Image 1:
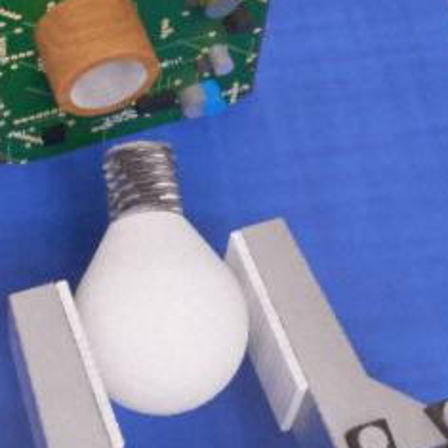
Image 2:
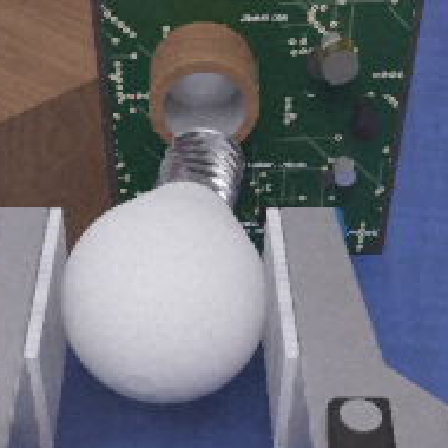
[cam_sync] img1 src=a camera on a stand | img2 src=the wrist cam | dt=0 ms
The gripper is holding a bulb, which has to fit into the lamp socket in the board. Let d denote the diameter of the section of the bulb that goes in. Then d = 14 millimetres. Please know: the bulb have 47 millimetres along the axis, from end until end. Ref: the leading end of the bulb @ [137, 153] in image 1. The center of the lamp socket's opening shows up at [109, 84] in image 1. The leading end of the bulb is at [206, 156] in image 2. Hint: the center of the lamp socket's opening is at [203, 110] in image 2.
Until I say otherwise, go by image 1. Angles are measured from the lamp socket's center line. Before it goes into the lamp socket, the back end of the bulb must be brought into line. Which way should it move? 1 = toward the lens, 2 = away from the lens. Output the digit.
1
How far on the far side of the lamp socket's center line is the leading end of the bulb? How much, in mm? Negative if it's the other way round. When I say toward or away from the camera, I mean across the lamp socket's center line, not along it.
-0.5
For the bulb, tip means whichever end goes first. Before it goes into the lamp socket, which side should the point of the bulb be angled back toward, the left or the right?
It should be angled back toward the left.
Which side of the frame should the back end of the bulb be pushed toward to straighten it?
Right
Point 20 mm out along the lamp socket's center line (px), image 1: [144, 171]
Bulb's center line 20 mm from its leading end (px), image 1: [151, 257]
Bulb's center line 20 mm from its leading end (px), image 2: [181, 240]
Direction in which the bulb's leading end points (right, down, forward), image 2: [0.21, -0.76, 0.61]
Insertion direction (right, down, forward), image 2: [0.00, -0.67, 0.74]
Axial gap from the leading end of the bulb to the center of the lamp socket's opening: 16.2 mm
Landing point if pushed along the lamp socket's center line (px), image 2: [204, 108]
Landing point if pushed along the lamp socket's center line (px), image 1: [109, 83]
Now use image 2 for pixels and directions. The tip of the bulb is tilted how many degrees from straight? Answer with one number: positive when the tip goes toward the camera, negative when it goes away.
+8°
